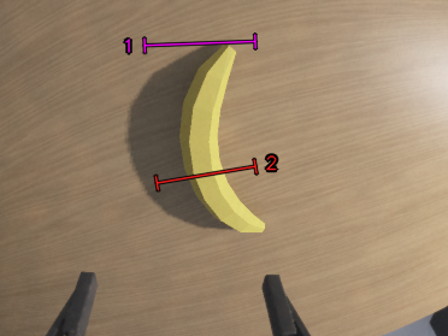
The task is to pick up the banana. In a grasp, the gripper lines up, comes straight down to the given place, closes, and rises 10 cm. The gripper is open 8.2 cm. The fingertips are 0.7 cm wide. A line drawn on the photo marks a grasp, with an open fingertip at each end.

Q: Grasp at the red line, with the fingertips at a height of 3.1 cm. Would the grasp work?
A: No.
